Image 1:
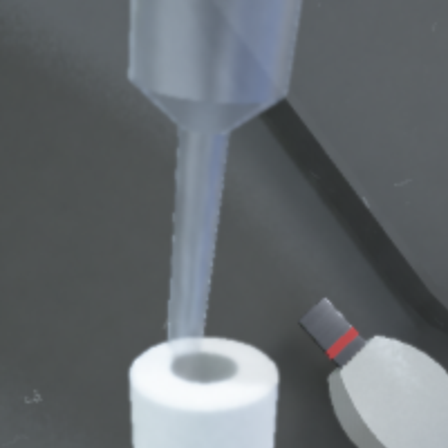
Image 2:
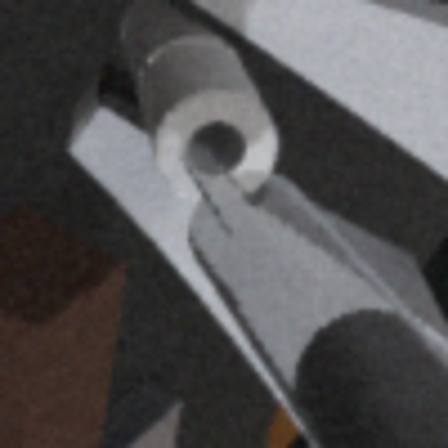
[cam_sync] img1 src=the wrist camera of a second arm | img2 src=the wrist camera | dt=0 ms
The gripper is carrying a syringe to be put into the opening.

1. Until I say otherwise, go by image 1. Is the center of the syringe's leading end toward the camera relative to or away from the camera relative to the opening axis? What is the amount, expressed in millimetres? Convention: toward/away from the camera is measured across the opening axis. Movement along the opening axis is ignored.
away, 1.8 mm

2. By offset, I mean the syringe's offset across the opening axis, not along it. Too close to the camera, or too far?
Too far.

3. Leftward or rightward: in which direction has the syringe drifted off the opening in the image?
Leftward

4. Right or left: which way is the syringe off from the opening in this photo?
It's off to the left.

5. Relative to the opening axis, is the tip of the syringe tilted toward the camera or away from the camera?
away

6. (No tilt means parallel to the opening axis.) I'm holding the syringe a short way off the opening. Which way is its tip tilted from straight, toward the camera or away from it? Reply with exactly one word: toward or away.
away

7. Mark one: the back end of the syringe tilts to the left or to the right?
right

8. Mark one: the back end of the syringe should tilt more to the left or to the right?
left

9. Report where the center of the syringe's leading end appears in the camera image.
(184, 347)

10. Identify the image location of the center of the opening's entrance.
(204, 367)

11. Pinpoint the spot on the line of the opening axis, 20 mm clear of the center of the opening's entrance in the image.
(206, 127)

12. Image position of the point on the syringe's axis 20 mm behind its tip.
(205, 112)

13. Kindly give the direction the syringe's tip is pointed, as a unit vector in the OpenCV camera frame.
[-0.09, 0.81, 0.58]

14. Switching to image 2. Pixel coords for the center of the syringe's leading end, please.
(194, 157)

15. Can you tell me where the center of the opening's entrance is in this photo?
(217, 149)

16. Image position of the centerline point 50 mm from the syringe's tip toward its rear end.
(347, 355)

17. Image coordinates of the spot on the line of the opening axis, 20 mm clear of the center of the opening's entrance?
(244, 218)

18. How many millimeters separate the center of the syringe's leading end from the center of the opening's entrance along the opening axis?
1.1 mm

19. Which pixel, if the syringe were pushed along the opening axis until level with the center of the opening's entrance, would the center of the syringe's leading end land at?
(193, 153)

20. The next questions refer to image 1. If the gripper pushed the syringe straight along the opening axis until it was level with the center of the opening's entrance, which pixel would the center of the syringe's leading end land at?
(184, 358)

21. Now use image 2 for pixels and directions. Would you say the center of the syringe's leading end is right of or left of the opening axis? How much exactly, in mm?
left, 2.5 mm
